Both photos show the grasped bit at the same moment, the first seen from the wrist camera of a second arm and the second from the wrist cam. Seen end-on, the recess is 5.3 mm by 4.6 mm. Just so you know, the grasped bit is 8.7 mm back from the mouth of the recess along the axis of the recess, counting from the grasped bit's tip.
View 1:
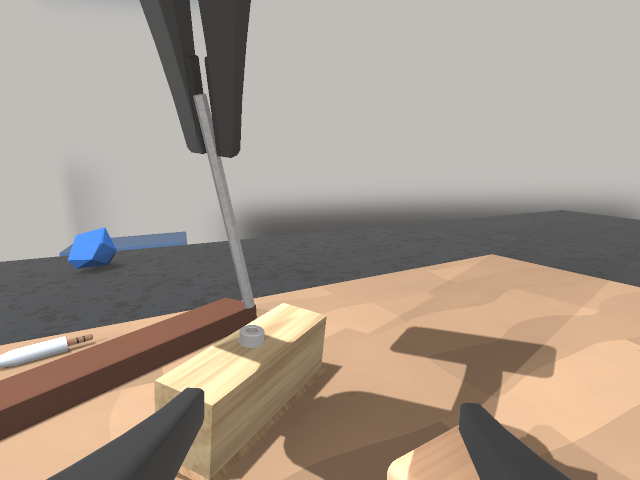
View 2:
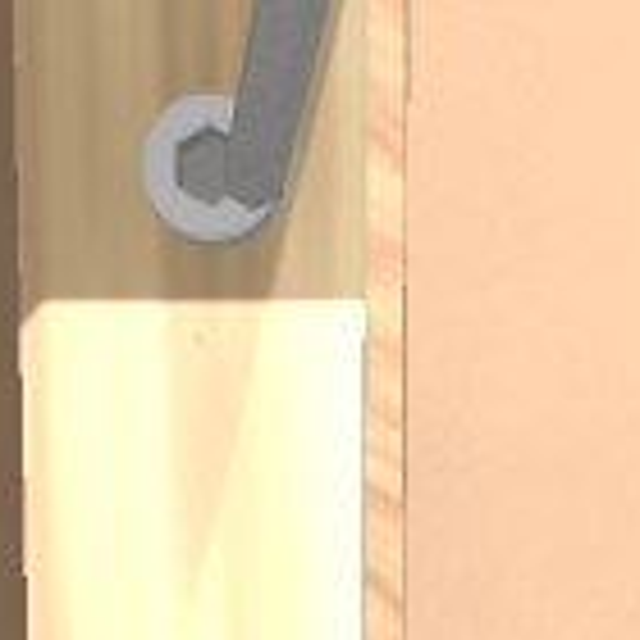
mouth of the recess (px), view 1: (252, 329)
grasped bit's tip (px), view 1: (249, 306)
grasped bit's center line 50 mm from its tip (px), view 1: (221, 188)
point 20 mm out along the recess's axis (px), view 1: (254, 283)
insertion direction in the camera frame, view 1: [-0.09, 0.96, 0.25]
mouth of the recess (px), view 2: (209, 164)
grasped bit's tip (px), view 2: (252, 180)
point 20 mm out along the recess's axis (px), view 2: (189, 116)
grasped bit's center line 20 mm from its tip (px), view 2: (281, 48)
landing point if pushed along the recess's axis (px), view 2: (258, 199)
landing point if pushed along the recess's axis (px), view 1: (248, 325)
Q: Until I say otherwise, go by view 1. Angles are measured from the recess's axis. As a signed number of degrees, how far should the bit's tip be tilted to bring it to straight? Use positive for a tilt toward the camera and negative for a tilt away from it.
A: +8°
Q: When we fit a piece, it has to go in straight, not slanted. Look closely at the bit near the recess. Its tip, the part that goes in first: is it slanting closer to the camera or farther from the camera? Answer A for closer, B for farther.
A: B
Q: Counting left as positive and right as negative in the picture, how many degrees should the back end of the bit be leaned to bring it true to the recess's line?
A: -14°
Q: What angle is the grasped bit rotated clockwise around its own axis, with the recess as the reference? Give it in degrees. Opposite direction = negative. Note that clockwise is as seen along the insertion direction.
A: 0
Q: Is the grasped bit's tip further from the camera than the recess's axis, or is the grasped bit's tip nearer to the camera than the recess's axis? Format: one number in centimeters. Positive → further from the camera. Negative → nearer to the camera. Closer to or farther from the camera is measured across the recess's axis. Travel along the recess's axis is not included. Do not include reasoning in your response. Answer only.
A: +0.4
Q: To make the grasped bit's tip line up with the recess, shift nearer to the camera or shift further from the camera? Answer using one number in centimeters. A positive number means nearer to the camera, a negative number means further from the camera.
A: +0.4
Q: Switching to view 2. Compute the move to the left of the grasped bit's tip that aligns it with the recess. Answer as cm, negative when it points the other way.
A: +0.3
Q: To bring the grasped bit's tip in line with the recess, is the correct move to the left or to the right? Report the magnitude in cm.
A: left, 0.3 cm
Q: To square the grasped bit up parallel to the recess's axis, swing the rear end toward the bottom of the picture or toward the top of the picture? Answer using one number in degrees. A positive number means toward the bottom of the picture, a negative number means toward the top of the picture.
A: +14
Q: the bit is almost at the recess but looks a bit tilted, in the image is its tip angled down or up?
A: its tip is angled down.
